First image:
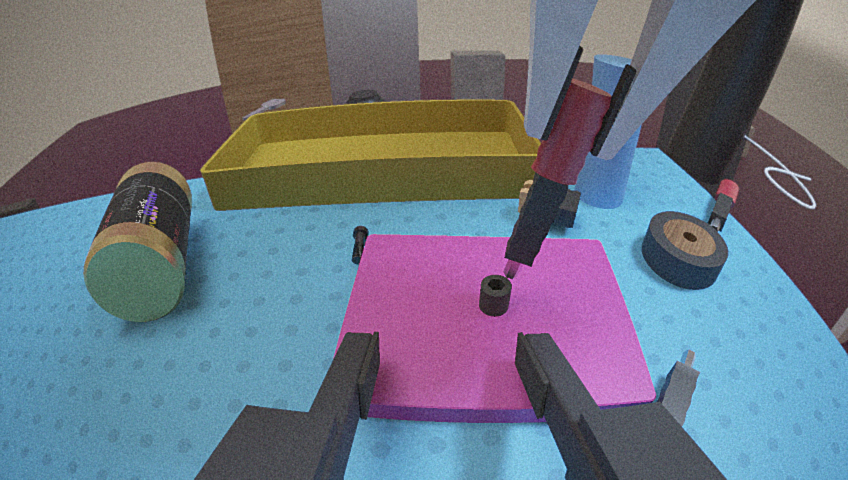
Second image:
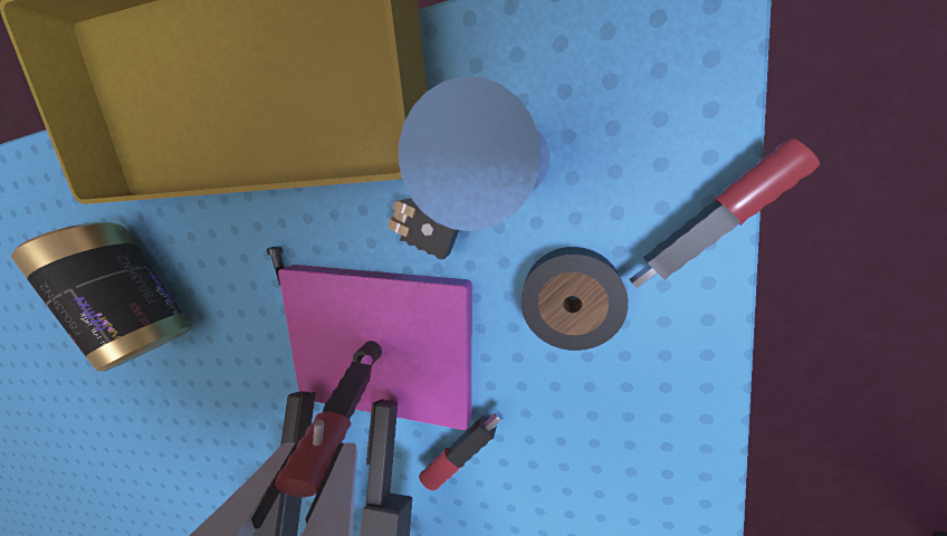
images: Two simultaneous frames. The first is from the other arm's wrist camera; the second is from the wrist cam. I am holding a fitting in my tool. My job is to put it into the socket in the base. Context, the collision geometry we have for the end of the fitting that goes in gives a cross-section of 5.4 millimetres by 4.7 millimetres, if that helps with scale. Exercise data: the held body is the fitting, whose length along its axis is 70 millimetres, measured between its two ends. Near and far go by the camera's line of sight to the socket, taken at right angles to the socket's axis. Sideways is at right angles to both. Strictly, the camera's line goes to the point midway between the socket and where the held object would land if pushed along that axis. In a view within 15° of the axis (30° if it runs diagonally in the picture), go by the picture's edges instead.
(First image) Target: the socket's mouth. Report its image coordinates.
[496, 284]
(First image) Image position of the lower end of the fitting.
[510, 274]
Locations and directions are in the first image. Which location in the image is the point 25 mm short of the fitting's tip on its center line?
[534, 219]
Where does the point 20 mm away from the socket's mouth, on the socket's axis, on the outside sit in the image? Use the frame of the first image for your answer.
[502, 239]
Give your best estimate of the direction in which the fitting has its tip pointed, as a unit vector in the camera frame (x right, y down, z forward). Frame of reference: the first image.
[-0.18, 0.74, 0.65]
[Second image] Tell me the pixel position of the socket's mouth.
[362, 360]
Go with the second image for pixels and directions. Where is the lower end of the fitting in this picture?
[367, 359]
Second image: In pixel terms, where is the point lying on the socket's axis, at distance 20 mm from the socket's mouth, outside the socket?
[338, 383]
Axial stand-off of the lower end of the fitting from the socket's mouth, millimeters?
2.3 mm
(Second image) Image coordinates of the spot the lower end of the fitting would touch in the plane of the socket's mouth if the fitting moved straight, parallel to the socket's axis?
[369, 356]
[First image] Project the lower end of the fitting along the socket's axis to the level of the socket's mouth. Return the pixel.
[509, 279]
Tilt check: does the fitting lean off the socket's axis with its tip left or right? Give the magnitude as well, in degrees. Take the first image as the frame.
left, 12 degrees
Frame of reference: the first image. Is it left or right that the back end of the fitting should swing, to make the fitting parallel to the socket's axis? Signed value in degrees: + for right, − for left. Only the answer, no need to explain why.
-12
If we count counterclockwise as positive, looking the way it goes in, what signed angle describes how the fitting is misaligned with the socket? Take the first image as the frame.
-12°
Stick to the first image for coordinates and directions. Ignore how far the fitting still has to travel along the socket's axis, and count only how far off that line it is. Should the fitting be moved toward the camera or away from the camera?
toward the camera
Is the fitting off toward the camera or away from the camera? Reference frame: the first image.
away from the camera
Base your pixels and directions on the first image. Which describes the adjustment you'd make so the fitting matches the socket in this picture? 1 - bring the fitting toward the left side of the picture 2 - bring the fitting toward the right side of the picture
1
